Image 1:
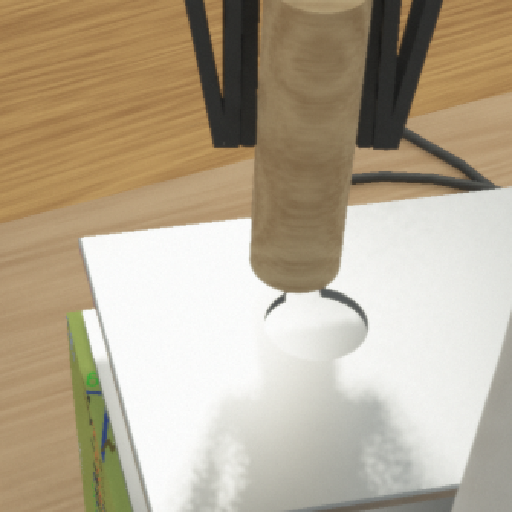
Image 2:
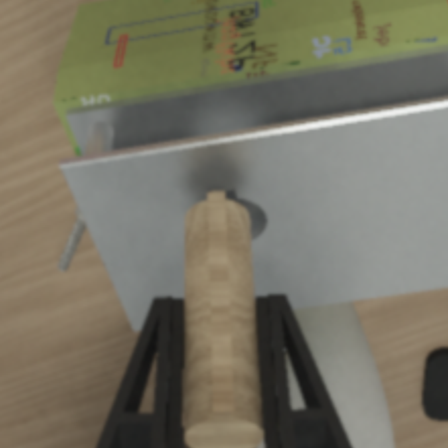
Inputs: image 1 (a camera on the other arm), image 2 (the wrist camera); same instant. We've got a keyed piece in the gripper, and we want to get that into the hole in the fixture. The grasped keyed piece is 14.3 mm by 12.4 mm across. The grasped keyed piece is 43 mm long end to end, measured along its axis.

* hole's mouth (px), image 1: (316, 322)
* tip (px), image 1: (294, 260)
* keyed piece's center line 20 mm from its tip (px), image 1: (305, 142)
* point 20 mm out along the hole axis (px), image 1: (327, 205)
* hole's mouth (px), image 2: (231, 222)
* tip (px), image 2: (216, 220)
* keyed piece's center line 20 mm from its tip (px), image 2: (220, 310)
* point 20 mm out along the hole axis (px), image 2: (234, 306)
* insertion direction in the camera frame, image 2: [-0.02, -0.67, 0.74]
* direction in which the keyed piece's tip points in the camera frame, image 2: [-0.03, -0.70, 0.72]
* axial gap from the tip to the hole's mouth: 5 mm
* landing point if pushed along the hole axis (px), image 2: (216, 200)
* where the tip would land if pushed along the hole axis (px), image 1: (292, 288)
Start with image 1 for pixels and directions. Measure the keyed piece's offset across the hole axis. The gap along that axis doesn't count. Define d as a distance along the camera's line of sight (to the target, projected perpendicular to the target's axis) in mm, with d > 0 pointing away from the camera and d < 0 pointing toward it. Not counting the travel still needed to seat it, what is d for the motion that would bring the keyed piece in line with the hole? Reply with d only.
-6
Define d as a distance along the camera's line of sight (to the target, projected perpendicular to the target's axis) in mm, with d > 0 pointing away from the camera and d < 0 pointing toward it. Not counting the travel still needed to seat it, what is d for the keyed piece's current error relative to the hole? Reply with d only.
6
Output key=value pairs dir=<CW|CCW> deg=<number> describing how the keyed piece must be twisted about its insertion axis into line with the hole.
dir=CCW deg=11
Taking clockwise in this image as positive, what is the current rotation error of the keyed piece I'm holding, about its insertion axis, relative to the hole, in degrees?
+11°
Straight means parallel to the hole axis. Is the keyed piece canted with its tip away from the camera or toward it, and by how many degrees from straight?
Tip away from the camera, 2°
